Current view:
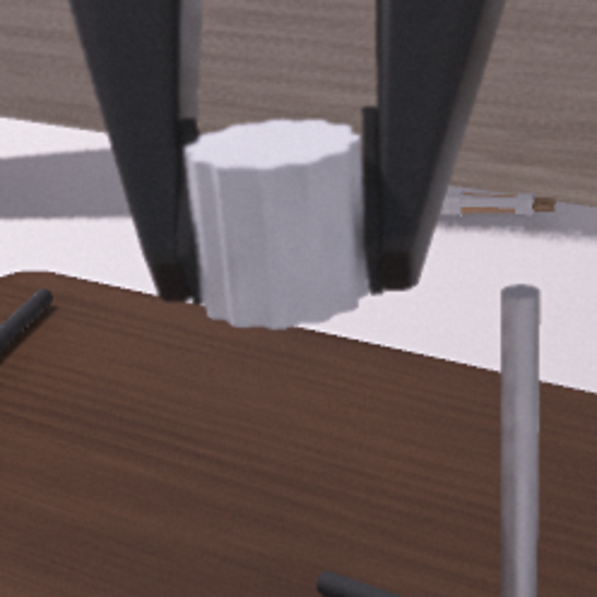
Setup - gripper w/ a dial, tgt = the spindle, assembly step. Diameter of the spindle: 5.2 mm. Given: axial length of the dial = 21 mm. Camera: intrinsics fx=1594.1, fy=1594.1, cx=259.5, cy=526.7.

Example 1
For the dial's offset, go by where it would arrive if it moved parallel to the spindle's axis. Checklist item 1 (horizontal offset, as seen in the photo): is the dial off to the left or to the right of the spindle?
Left
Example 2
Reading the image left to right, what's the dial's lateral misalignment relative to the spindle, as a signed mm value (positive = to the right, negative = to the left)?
-30.9 mm
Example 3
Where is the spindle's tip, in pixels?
[520, 291]
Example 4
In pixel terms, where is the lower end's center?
[284, 297]
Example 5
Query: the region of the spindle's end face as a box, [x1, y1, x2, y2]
[500, 284, 540, 299]
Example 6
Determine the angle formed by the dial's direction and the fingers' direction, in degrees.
49.3°
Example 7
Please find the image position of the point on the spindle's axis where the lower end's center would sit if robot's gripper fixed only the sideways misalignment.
[520, 282]
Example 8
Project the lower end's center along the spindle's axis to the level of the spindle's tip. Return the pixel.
[285, 307]
